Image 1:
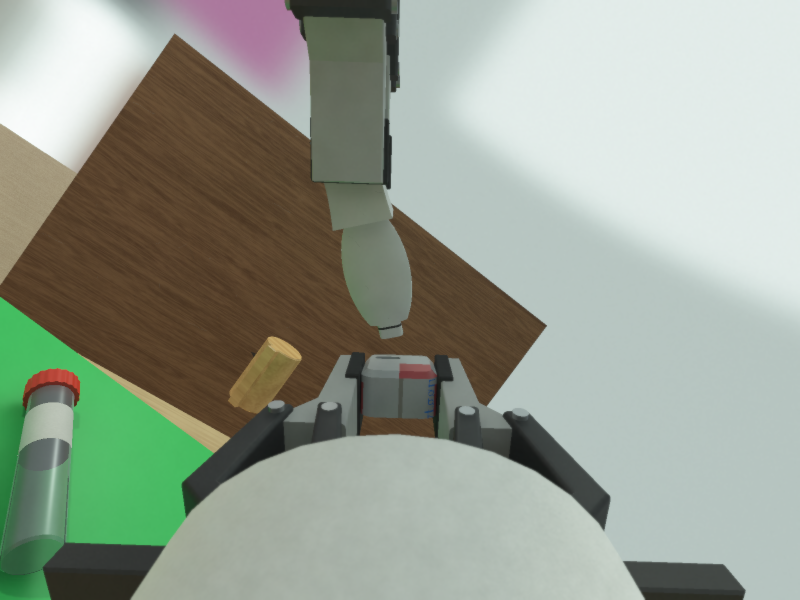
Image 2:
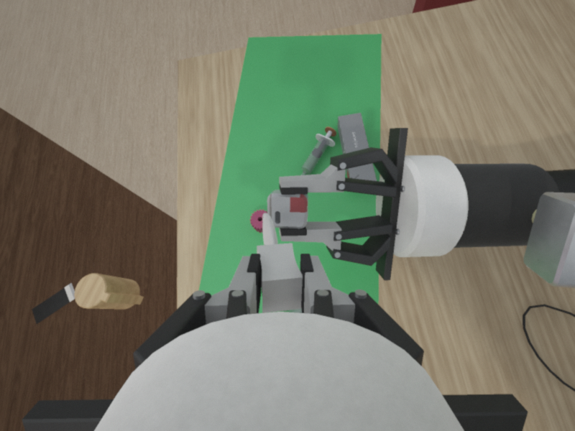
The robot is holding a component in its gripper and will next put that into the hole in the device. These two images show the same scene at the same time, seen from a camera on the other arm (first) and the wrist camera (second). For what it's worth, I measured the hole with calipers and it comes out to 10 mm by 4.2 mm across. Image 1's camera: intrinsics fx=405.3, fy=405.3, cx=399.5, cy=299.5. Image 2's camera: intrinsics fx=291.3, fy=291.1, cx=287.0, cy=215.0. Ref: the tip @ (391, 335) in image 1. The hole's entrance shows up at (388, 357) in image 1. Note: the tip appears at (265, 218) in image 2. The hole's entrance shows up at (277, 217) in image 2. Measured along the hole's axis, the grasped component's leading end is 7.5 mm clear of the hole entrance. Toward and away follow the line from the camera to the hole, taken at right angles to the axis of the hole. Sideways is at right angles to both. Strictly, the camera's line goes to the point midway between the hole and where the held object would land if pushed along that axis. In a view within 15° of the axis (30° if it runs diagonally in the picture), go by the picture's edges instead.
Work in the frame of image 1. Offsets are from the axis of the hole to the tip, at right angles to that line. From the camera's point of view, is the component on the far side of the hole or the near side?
The far side
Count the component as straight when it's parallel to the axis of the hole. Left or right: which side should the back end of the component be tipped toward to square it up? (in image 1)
Right
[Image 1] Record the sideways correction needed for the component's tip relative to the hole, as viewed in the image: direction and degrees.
Left, 14°
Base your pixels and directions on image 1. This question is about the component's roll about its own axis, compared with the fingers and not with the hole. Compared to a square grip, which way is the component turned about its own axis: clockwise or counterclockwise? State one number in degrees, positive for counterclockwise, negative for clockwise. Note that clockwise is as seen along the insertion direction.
-1
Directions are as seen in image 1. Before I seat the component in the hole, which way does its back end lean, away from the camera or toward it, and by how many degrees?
Toward the camera, by 16 degrees.
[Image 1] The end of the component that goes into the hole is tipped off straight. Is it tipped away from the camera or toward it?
away
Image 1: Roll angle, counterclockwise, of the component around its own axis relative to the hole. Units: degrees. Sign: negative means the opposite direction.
-1
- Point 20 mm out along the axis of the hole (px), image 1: (389, 307)
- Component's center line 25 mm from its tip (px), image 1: (378, 279)
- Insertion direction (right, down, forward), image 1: [-0.03, 1.00, 0.08]
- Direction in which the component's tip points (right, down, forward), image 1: [0.20, 0.92, 0.35]
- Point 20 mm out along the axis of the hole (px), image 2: (273, 225)
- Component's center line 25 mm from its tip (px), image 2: (269, 237)
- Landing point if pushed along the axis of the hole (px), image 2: (267, 215)
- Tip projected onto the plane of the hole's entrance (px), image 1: (391, 353)
